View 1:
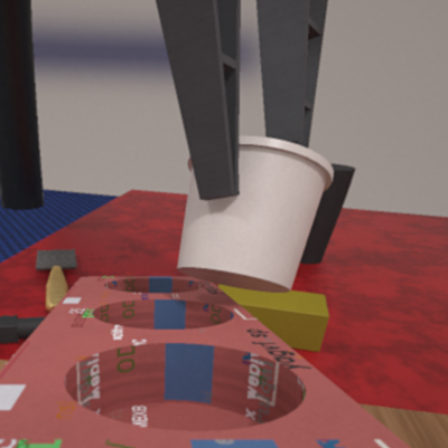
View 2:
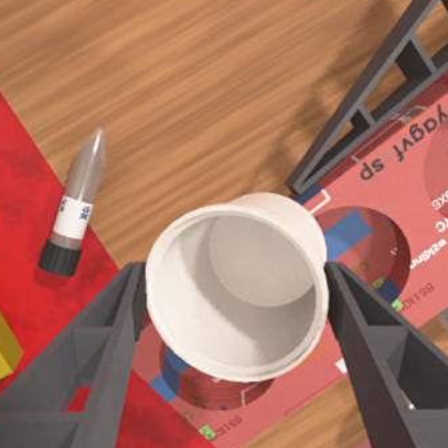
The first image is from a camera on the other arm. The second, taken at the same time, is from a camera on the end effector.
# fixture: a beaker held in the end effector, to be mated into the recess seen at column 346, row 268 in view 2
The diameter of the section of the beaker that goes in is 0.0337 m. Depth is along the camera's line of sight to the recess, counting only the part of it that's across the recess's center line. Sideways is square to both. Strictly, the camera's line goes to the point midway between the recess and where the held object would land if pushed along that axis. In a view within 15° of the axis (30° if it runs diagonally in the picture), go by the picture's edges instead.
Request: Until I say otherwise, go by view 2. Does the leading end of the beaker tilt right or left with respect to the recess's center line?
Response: right

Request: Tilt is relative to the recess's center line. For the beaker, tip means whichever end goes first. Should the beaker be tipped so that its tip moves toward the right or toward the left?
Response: Its tip should move toward the left.

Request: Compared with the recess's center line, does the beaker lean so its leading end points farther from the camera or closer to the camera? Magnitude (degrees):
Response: farther, 9 degrees

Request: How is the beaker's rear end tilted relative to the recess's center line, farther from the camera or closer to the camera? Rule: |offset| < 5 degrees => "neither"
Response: closer

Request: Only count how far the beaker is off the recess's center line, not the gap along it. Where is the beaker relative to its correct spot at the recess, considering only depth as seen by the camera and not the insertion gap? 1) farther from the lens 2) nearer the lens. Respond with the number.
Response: 2

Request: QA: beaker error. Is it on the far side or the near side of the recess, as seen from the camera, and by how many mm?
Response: Near side, 17.8 mm

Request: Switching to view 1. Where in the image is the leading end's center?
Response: (232, 280)

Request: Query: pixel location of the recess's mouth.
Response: (162, 312)

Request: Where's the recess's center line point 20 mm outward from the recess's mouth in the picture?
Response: (163, 236)

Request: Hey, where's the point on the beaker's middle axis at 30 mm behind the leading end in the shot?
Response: (255, 180)

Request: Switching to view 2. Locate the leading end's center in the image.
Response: (264, 252)

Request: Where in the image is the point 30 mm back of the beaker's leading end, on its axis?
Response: (235, 292)

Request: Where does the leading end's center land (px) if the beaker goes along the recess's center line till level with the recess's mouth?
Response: (262, 245)

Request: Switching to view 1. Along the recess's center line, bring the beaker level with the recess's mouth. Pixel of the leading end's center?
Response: (230, 302)
